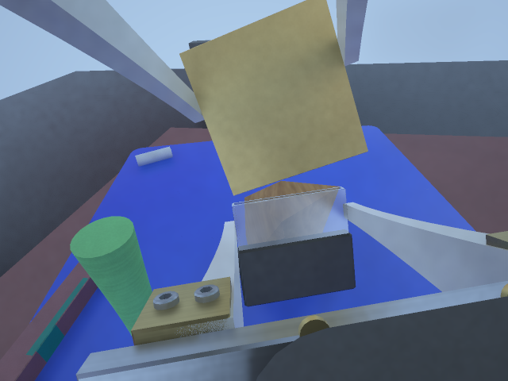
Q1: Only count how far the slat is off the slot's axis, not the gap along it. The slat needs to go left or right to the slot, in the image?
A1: Left
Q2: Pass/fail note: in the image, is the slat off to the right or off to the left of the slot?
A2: Off to the right
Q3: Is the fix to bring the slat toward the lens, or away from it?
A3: Away from the lens, 32.6 mm.
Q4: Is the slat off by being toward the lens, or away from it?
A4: Toward the lens, 32.6 mm.
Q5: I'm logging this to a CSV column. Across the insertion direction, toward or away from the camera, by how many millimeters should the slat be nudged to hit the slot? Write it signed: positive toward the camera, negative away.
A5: -32.6
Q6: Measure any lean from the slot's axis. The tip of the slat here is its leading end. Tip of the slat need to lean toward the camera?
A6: Yes
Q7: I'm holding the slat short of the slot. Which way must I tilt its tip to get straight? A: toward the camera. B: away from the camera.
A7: A
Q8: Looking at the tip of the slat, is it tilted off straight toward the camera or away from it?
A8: Away
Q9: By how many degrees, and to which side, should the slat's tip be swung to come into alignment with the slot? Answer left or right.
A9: 12 degrees, left
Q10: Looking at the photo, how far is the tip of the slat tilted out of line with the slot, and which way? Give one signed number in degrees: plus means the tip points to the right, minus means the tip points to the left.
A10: 12°
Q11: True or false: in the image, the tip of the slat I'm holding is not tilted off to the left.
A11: True
